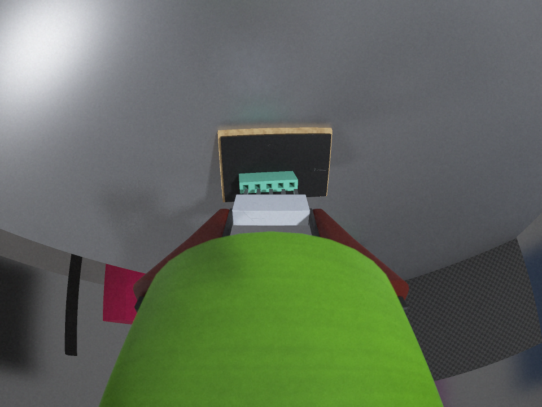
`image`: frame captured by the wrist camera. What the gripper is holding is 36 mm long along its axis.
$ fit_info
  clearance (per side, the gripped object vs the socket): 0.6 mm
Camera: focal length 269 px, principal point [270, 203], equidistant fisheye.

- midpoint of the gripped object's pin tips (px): [271, 190]
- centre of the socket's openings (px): [269, 186]
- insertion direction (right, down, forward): [-0.14, -0.45, 0.88]
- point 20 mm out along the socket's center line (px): [273, 199]
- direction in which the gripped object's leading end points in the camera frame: [0.00, -0.45, 0.89]
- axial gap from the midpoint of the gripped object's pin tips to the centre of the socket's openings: 9.5 mm
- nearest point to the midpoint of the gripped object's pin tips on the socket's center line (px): [271, 192]
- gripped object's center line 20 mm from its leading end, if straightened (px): [275, 204]
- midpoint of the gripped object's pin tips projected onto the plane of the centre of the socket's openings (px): [269, 184]

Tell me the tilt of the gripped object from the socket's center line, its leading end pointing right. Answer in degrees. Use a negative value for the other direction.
7

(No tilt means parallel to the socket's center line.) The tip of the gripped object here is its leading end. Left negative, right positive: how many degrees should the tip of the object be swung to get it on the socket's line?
-7°

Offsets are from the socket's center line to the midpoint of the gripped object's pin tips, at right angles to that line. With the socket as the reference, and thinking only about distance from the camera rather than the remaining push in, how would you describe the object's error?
Closer to the camera than the target

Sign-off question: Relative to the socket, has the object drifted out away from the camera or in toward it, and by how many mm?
In toward the camera, 1.2 mm

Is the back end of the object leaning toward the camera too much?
Yes
